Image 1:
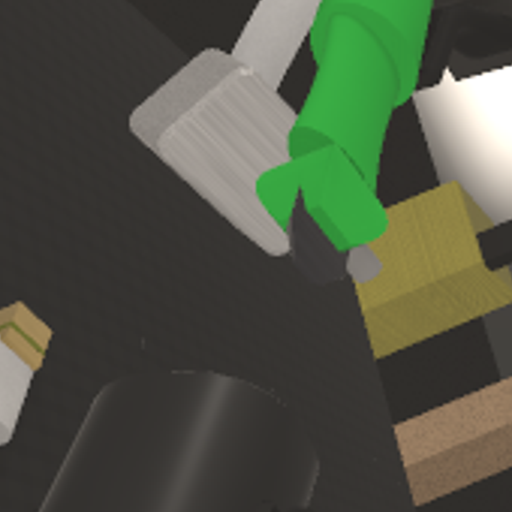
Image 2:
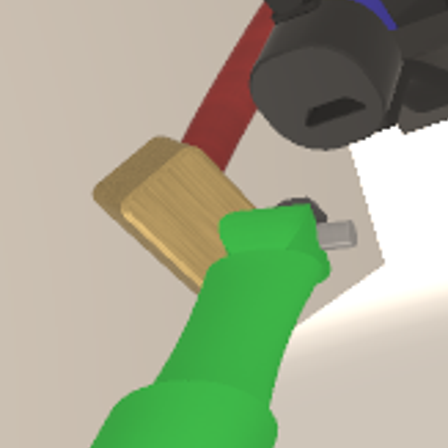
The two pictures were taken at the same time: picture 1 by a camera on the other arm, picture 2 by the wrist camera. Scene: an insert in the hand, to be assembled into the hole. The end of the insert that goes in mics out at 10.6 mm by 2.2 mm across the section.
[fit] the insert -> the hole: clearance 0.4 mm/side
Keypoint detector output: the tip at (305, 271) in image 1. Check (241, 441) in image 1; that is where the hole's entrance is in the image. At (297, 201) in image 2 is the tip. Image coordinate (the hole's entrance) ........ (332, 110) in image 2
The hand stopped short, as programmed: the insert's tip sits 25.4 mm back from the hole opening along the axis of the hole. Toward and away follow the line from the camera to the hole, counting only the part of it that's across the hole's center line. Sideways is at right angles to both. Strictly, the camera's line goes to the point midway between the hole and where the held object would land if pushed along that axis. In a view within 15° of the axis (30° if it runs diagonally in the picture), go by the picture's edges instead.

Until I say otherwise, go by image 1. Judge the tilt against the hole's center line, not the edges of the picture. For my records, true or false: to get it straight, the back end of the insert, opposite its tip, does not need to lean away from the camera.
True
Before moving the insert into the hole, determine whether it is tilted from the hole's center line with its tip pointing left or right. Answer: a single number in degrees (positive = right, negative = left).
3
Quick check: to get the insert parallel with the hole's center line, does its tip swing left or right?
left
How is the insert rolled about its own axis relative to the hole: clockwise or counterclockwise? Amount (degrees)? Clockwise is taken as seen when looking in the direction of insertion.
16° clockwise
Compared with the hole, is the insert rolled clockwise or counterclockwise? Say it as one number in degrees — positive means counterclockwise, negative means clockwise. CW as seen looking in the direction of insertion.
-16
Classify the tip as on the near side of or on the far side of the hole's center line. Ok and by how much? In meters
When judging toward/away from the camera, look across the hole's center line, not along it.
0.000 m
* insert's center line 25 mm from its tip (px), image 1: (336, 159)
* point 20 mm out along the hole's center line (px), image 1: (292, 304)
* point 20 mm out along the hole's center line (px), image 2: (305, 179)
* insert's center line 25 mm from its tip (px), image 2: (257, 288)
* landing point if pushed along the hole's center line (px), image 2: (331, 112)
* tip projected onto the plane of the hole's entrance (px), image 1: (242, 439)
